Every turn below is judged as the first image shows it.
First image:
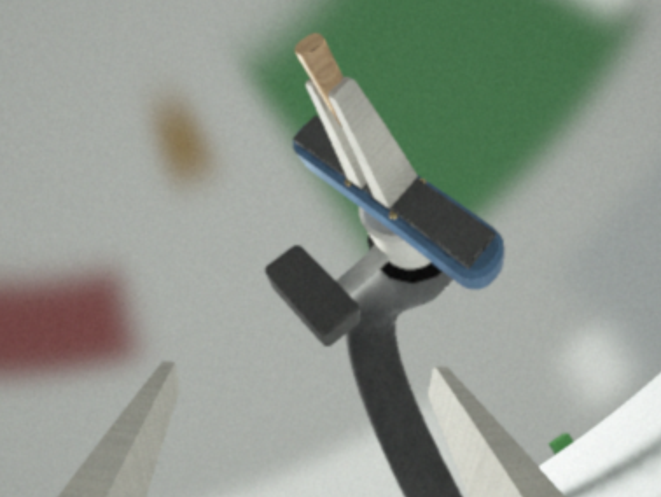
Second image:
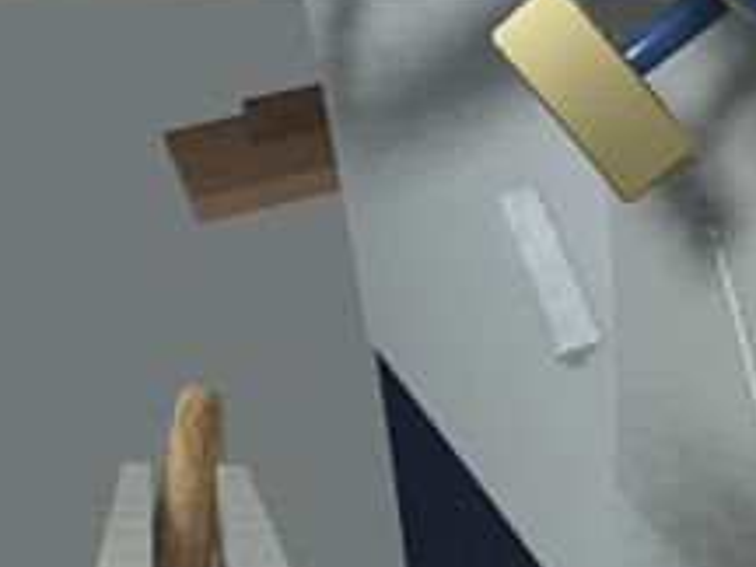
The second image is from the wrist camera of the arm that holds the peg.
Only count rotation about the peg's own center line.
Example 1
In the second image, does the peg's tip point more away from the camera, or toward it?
Away
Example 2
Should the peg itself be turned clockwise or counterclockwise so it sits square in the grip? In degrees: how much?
Counterclockwise, 15°
